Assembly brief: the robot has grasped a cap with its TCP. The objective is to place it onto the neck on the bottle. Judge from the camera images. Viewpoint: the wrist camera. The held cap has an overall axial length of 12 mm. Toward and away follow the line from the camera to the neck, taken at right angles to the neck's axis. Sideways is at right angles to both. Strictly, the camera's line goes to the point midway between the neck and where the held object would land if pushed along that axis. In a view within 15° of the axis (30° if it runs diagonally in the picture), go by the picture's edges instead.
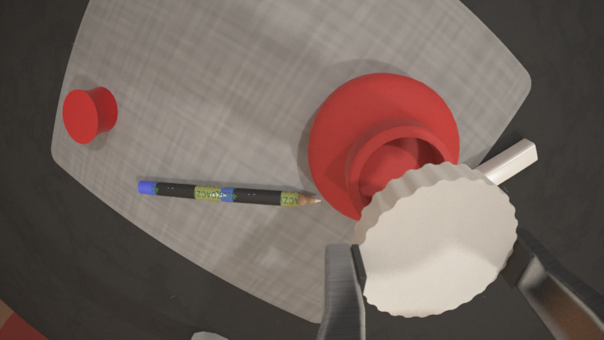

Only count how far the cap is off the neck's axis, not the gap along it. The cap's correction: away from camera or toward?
Toward the camera.
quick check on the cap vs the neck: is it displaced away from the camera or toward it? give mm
away from the camera, 5 mm
